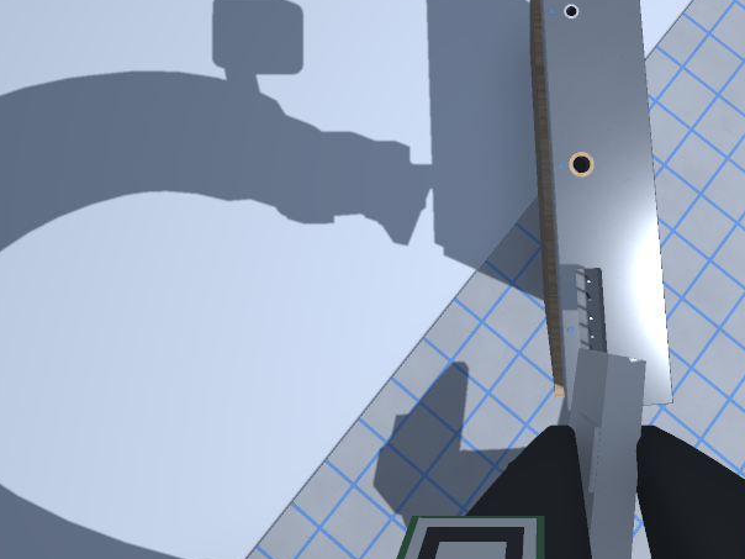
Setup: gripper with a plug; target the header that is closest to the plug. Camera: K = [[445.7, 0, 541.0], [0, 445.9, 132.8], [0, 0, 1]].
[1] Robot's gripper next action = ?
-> Swing the plug's back end 14° left and 11° away from the camera, pivoting on its leading end. Roll it 15° counterclockwise, as seen from its back end. Shift the plug 11.3 mm right and 13.7 mm towards the camera. Then guide it straight in.
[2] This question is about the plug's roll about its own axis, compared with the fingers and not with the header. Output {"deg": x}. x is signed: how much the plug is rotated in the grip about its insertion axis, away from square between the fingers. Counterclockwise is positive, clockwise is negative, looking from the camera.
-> {"deg": -10}
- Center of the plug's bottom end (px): (583, 431)
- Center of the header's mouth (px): (592, 328)
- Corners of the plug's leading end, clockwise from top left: (578, 347), (607, 352), (589, 525), (556, 521)
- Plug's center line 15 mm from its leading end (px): (601, 448)
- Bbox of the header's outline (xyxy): [575, 267, 609, 392]
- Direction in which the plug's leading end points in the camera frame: [-0.20, 0.35, 0.92]
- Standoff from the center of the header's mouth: 29.4 mm
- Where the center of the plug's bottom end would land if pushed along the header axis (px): (572, 381)
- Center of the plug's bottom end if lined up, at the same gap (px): (608, 365)
